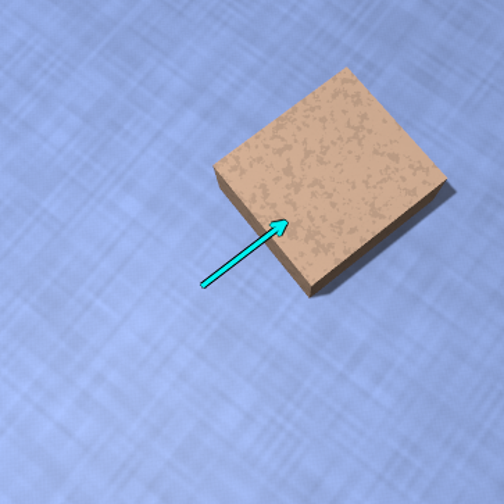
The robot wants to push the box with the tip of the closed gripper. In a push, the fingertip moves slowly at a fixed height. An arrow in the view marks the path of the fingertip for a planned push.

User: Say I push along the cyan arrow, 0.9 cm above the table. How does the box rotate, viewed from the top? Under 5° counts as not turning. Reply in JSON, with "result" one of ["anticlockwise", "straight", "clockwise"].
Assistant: {"result": "straight"}
